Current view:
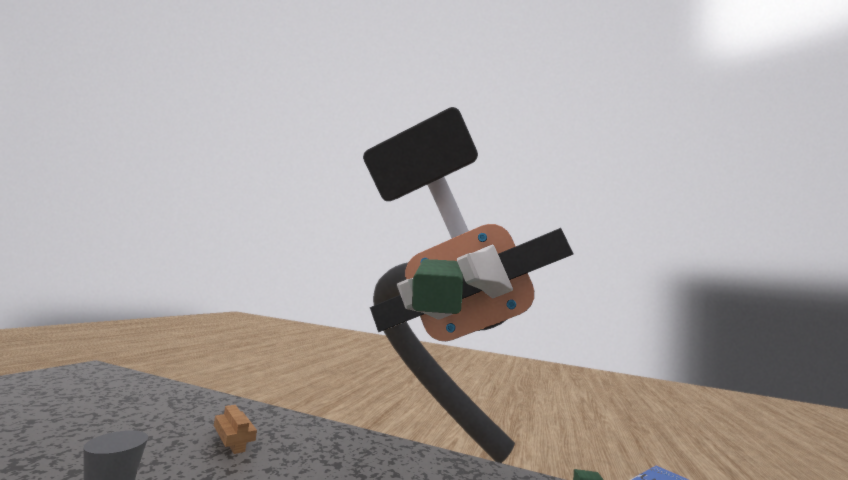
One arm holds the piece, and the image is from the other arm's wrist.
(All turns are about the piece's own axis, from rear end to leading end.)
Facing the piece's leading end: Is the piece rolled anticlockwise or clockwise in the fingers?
clockwise
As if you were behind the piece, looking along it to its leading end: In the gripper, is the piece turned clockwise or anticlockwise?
anticlockwise
